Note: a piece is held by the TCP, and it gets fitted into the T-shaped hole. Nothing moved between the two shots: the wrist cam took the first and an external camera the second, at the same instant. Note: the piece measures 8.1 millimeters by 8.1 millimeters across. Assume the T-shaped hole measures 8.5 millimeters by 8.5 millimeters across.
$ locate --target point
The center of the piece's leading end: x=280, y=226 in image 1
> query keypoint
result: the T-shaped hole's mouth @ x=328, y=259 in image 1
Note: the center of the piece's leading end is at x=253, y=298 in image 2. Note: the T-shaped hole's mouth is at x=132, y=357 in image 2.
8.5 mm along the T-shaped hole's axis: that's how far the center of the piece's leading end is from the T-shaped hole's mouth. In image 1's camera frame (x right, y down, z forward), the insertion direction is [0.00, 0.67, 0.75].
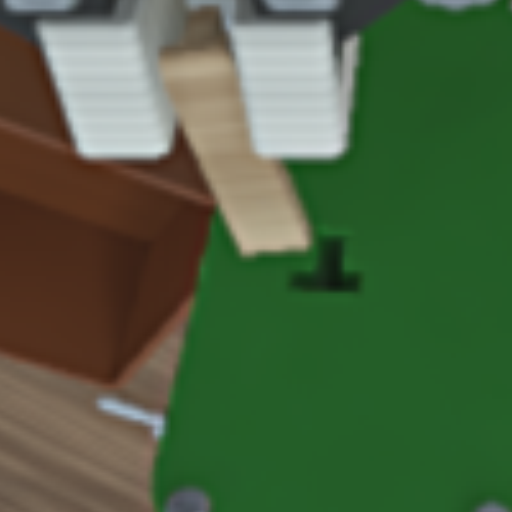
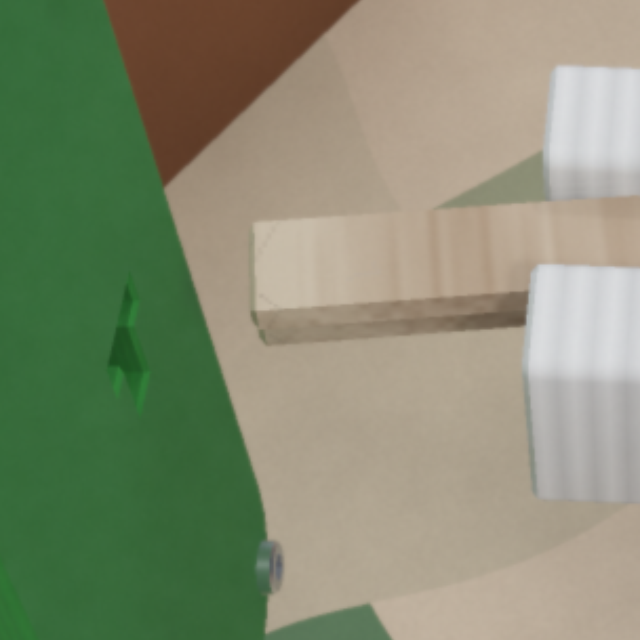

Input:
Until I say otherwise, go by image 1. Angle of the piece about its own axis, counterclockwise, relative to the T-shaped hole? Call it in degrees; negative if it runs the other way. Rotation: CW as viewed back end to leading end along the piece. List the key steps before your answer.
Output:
Across its leading end, its midline runs from x=252, y=229 to x=309, y=223
Matched to the T-shaped hole, that would run from x=252, y=227 to x=309, y=224
So it's rolled about 3° counterclockwise
Answer: +3
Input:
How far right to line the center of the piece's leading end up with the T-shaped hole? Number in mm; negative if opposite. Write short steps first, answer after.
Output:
Leading end at x=280, y=226, T-shaped hole at x=328, y=259
Gap along the axis ≈ 8.5 mm
Pushed straight in, it lands at x=289, y=265
Its miss has a component of 39.5 px left
Scale that way ≈ 8.09 px/mm
Offset = 39.5 / 8.09 = 4.9 mm
Answer: +4.9
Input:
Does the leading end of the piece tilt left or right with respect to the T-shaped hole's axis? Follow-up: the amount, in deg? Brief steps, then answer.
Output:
Leading end at x=280, y=226
30 mm back along its center line: x=204, y=47
If it were straight, that would be at x=243, y=62
The difference has a component of 36.9 px left
At about 9.7 px/mm, that's 36.9 / 9.7 = 3.8 mm
Its back end leans asin(3.8 / 30) = 7° that way, so its leading end points right
Answer: 7° right
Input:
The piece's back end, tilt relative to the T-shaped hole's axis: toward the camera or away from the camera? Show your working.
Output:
If it were straight, the piece would be seen about 36° from end-on
It's seen about 43° from end-on
Its back end leans 43 - 36 = 7° away from the camera, so its leading end points toward the camera
Answer: Away
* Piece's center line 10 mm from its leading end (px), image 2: x=389, y=288
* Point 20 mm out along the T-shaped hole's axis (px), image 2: x=402, y=359
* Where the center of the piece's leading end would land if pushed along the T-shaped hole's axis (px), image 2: x=140, y=297
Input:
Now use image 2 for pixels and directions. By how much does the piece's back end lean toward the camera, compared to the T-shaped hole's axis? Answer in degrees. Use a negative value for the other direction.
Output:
-9
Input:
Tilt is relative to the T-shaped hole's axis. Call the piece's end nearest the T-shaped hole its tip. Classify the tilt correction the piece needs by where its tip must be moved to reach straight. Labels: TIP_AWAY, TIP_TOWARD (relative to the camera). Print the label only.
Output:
TIP_AWAY
